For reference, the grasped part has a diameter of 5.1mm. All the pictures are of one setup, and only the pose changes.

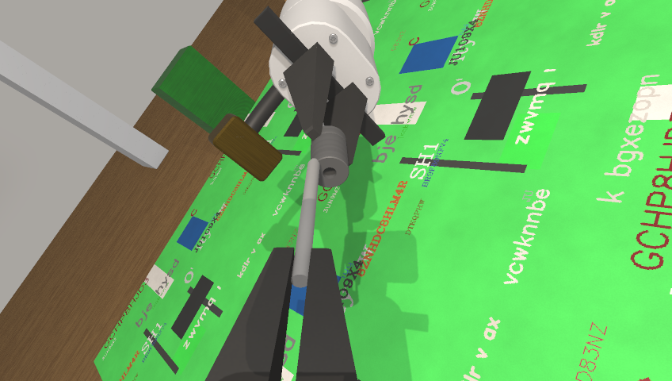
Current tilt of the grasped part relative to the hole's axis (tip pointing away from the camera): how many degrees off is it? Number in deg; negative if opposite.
6

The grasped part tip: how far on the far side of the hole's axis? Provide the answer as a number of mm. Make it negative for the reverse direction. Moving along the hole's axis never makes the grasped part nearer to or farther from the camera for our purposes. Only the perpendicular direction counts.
-6.5

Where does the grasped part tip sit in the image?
(314, 161)

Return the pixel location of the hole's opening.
(329, 173)

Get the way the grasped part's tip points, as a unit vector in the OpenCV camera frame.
[0.01, -0.55, 0.83]

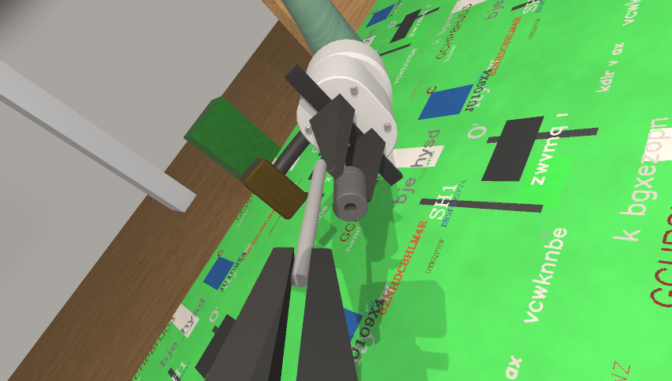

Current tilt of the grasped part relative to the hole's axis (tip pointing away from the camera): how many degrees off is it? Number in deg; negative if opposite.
0

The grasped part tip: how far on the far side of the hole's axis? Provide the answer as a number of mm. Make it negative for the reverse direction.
-29.6

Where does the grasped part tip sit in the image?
(321, 162)

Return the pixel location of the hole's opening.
(350, 208)

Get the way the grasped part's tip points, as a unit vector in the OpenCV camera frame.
[0.06, -0.54, 0.84]

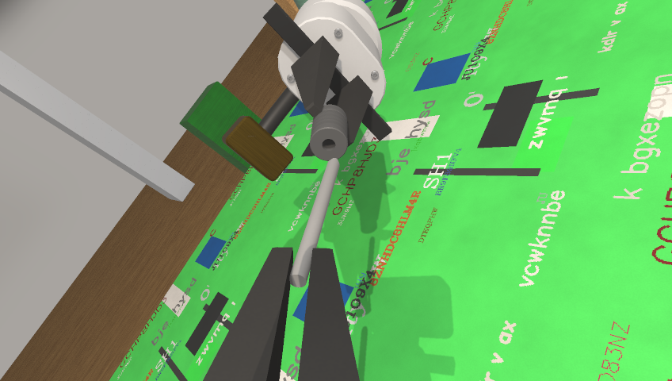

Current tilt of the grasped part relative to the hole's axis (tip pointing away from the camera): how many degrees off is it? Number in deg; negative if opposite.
0

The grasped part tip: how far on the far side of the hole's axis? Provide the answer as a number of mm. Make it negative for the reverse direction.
1.1

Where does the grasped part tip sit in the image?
(334, 161)

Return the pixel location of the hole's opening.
(328, 144)

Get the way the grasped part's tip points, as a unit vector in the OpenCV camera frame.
[0.15, -0.55, 0.82]

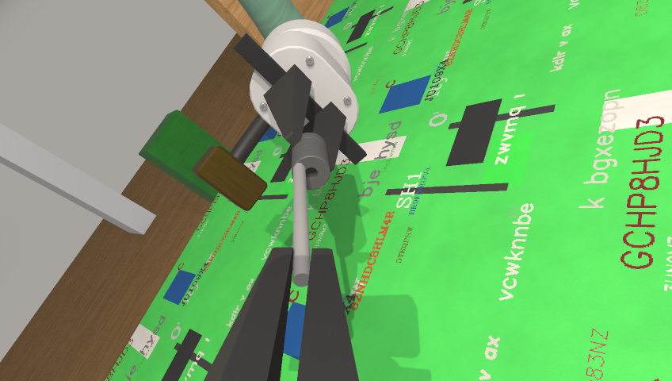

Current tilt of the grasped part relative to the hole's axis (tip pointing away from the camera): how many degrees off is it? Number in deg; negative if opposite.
0

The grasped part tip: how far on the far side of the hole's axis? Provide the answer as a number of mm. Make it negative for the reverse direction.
-5.4

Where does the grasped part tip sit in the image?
(299, 165)

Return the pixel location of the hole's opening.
(311, 173)

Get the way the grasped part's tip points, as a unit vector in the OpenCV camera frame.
[-0.09, -0.52, 0.85]

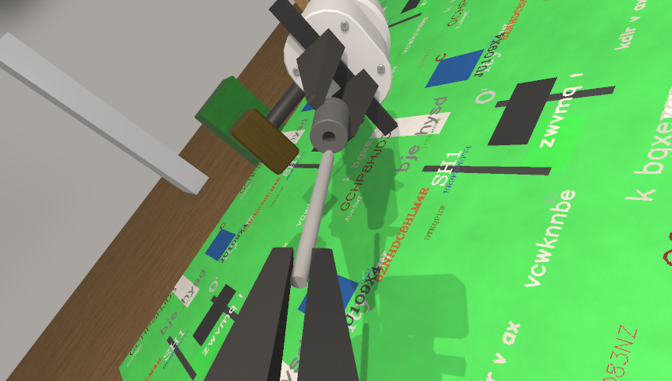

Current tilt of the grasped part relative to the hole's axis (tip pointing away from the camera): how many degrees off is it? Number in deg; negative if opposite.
-3

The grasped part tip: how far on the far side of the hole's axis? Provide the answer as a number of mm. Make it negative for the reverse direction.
0.7

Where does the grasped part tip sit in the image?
(329, 153)

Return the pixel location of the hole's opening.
(328, 137)

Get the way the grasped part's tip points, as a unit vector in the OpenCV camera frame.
[0.11, -0.60, 0.79]

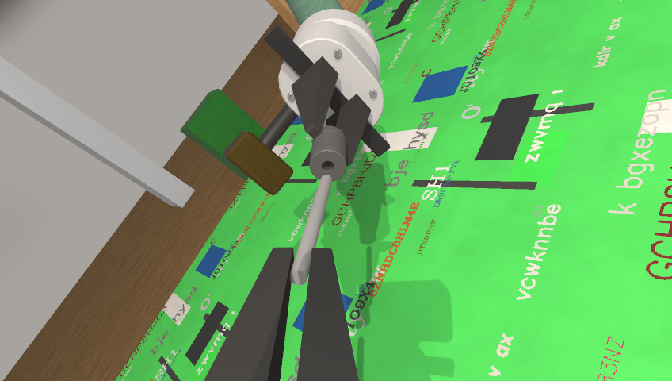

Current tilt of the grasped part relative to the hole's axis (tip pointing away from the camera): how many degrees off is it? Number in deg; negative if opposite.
8

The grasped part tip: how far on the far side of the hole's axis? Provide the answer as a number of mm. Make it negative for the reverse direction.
-1.1

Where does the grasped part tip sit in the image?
(327, 177)

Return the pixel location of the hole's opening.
(328, 166)

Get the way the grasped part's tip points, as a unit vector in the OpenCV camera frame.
[0.09, -0.44, 0.90]

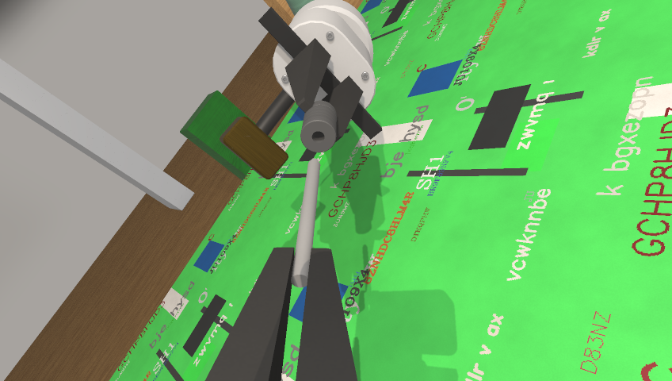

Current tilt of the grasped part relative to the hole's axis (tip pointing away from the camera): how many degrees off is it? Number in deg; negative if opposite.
0

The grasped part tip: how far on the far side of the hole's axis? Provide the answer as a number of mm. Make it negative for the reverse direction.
0.1

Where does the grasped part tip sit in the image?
(314, 161)

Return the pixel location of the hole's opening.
(318, 137)

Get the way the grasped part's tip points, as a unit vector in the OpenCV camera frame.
[0.01, -0.55, 0.83]

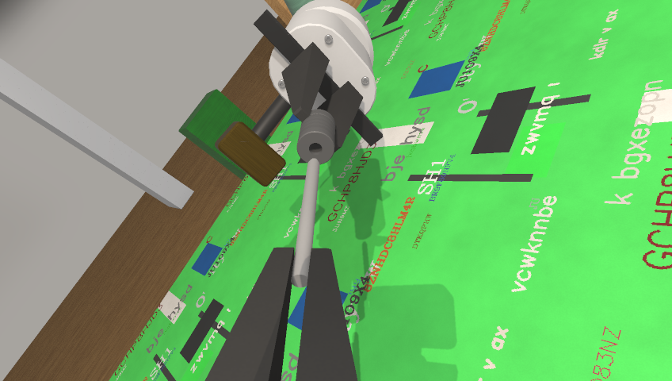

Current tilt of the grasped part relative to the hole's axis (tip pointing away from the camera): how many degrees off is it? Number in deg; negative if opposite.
0

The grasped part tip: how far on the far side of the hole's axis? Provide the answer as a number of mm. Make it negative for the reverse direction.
0.0

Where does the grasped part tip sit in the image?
(314, 161)

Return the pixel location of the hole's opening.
(315, 148)

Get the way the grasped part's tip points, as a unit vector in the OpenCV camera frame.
[0.01, -0.55, 0.83]
